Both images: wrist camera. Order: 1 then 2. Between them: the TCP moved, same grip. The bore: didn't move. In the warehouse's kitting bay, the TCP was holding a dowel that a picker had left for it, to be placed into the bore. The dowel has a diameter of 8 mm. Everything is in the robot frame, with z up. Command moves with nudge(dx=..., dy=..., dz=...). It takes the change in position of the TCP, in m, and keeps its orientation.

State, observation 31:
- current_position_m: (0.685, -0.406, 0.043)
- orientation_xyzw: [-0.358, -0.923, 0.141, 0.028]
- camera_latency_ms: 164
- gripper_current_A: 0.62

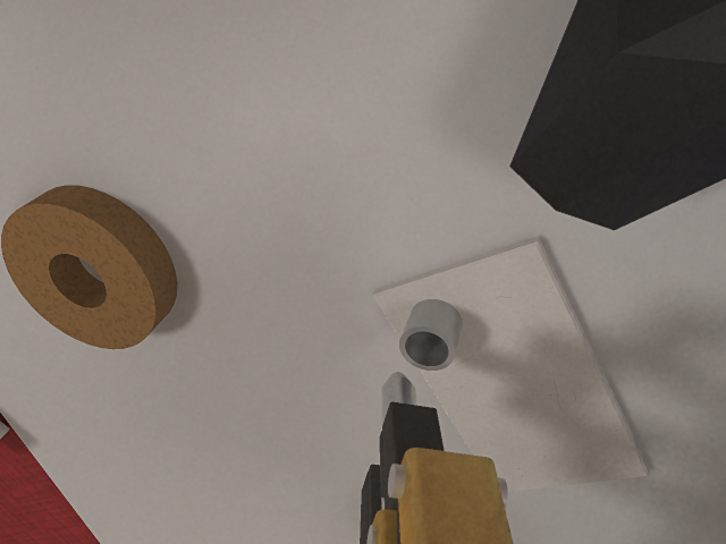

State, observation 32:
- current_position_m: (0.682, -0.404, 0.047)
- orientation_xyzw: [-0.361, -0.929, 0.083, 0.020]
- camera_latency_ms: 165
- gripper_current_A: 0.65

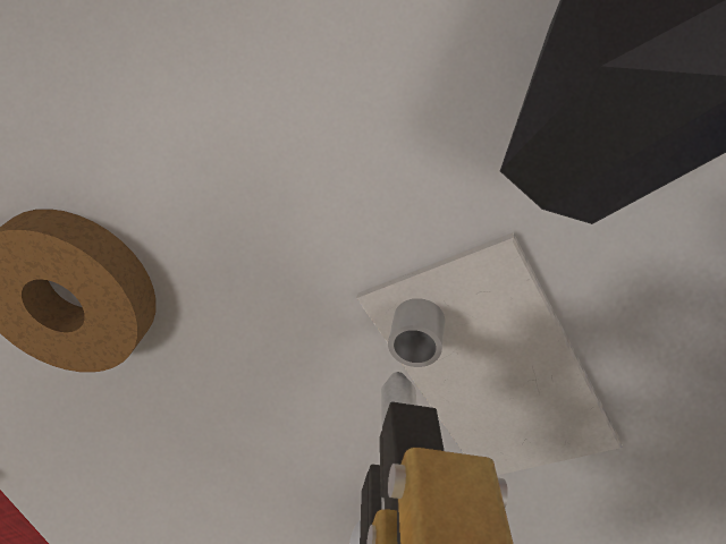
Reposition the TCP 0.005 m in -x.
nudge(dx=-0.005, dy=0.000, dz=0.000)
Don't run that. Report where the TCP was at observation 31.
(0.685, -0.406, 0.043)
